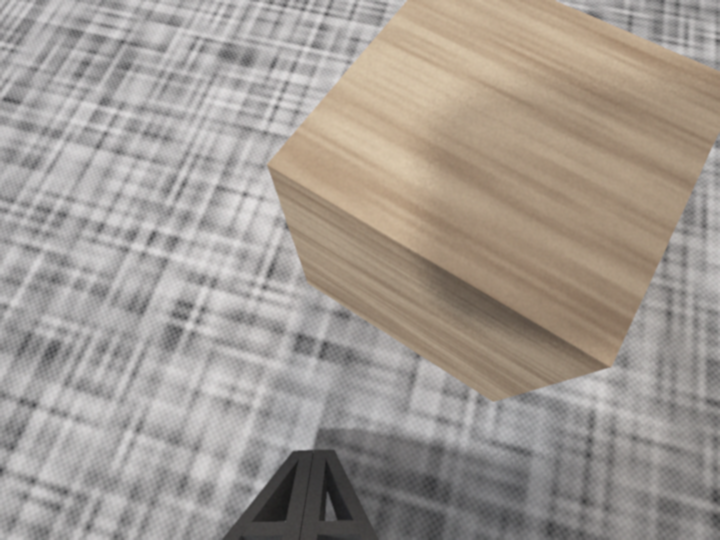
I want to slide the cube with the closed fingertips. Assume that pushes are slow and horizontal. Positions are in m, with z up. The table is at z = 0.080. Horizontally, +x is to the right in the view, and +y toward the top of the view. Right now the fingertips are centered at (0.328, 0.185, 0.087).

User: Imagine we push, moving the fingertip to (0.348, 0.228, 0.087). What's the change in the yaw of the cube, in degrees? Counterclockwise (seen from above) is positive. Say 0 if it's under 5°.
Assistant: -8

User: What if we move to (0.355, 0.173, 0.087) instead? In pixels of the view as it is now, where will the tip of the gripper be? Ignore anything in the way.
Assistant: (449, 530)

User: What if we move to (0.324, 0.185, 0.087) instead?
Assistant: (296, 465)

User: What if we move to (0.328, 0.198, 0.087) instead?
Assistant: (316, 400)

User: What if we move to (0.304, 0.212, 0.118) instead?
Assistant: (158, 301)
